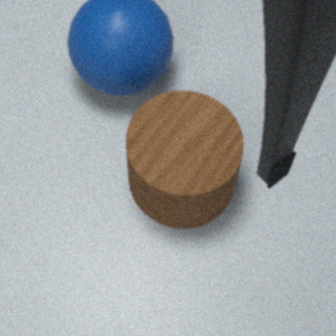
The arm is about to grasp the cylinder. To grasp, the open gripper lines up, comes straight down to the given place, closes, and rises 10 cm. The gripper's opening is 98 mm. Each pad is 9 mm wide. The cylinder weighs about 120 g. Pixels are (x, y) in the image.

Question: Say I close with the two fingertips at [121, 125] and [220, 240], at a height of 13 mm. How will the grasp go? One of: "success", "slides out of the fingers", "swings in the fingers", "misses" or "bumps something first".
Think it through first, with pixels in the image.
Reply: Way in: clear.
The fingers overlap it by 37 mm from their tips.
Width at the pads: 66 mm
Once gripped, the pads press on it about 10° from head-on.
Weight: about 120 g
Center of mass: [182, 159], 12 mm horizontally from the middle of where it's gripped
The pads can hold that.
Answer: success
